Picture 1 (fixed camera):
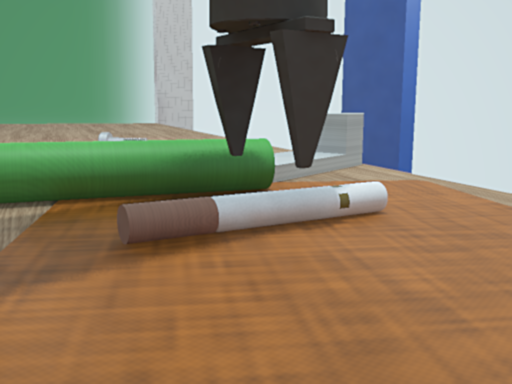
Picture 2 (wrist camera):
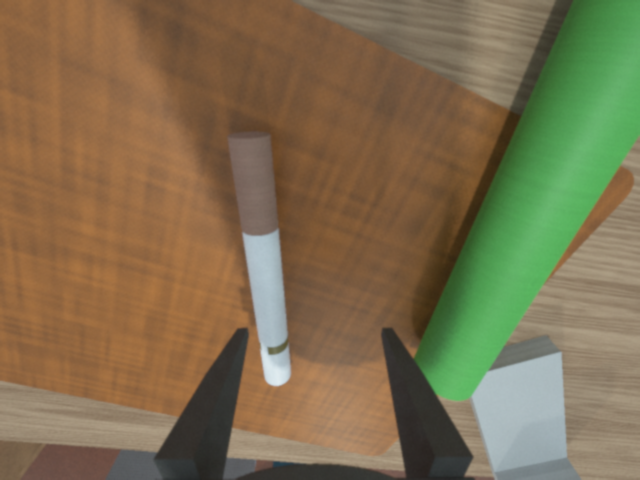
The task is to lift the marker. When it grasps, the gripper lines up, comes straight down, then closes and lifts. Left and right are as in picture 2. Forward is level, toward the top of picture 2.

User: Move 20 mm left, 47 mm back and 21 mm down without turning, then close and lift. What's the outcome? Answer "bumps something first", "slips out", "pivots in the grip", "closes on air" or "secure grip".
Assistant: secure grip

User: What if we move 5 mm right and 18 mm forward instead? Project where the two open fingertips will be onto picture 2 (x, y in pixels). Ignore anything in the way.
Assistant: [255, 300] and [397, 300]

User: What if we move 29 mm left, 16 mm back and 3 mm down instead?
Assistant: [195, 350] and [319, 350]

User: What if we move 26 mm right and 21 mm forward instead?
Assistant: [304, 294] and [446, 294]
